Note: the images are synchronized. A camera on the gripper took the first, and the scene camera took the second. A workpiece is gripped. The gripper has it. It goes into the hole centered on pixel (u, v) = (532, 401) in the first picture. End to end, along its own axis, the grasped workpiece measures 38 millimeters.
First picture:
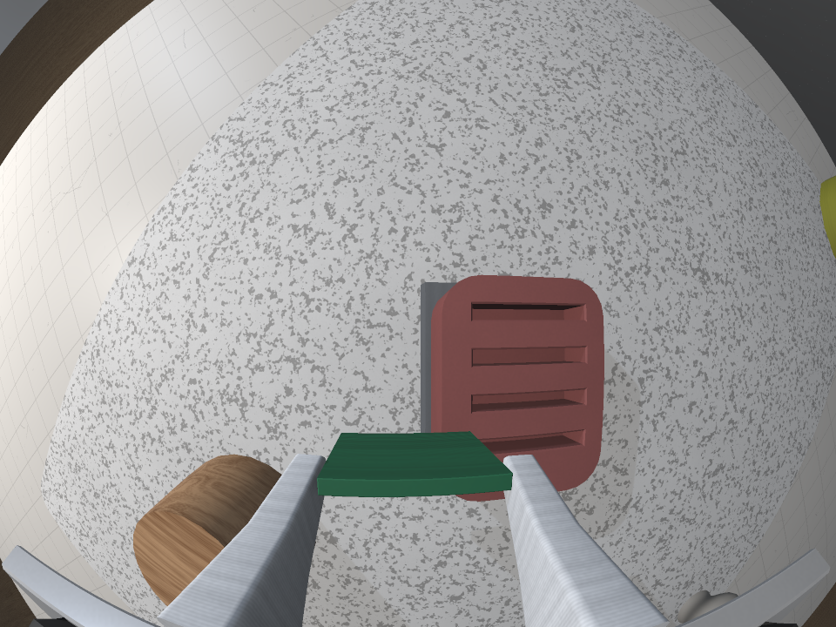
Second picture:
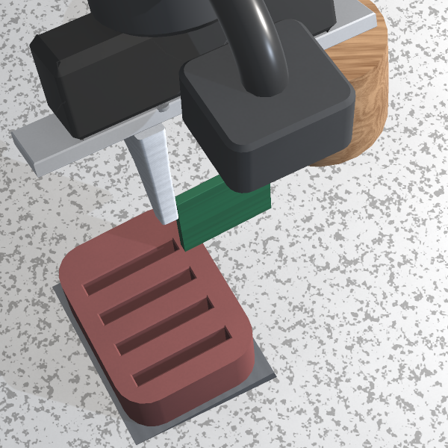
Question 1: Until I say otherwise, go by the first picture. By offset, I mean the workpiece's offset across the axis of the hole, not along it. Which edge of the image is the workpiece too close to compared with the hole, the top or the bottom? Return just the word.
bottom
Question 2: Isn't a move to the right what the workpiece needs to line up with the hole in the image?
Yes
